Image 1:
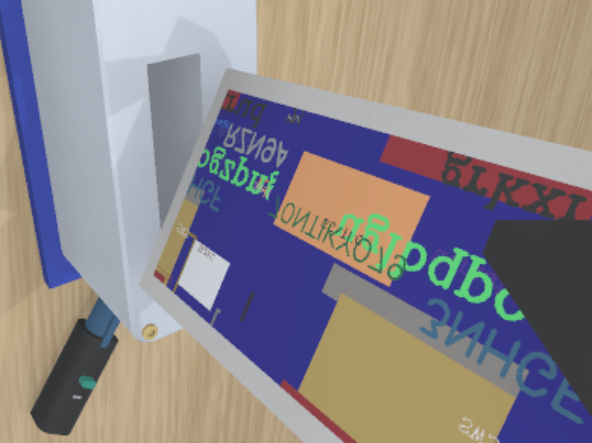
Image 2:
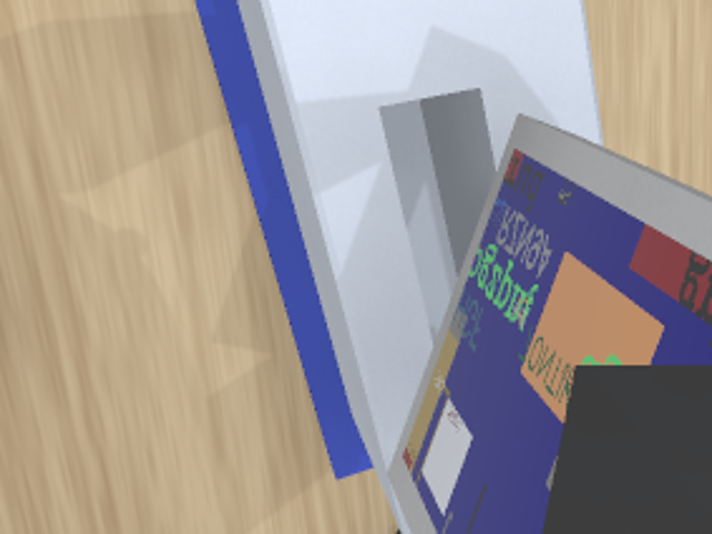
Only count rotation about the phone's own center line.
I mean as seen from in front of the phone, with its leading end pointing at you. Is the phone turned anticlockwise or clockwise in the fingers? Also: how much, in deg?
anticlockwise, 31.9°
